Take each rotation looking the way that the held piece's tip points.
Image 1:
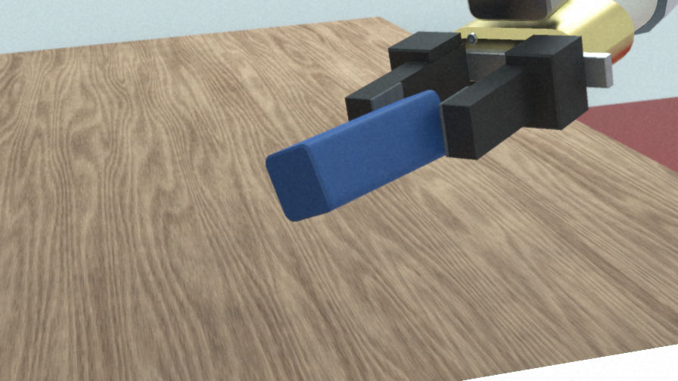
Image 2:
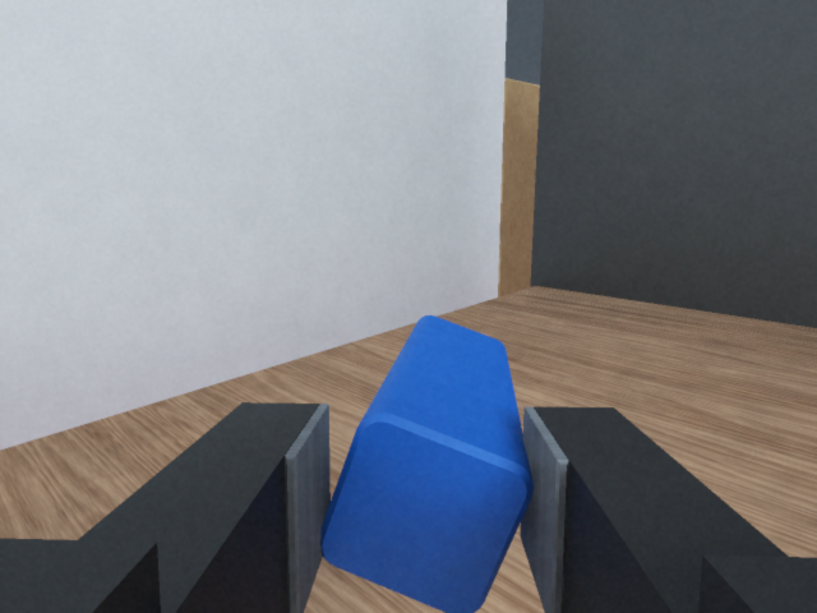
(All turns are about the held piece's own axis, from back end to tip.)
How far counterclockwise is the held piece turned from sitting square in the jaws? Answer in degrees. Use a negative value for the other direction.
-19.6

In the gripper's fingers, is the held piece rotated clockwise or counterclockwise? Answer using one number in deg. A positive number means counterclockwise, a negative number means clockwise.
-19.6
